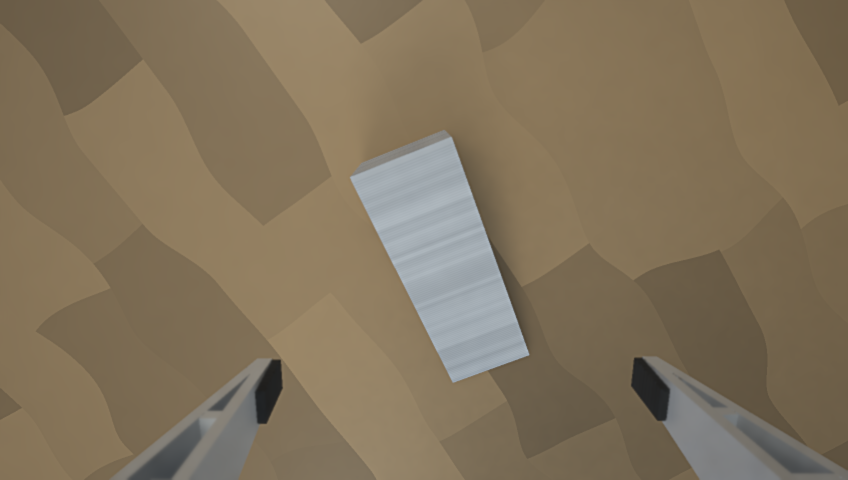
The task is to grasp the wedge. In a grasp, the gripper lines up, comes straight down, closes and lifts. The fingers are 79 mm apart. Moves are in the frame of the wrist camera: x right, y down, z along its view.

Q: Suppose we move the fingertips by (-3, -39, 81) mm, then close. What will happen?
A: It's held firmly, and lifts cleanly.

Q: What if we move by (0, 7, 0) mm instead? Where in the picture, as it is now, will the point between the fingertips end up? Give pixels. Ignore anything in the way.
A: (458, 402)

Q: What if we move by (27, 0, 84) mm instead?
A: (516, 318)

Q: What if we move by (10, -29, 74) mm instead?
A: (472, 243)

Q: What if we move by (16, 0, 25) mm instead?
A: (509, 350)

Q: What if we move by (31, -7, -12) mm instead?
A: (612, 350)

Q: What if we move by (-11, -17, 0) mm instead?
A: (409, 296)

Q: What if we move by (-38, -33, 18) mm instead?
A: (306, 228)

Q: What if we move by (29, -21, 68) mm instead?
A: (529, 264)
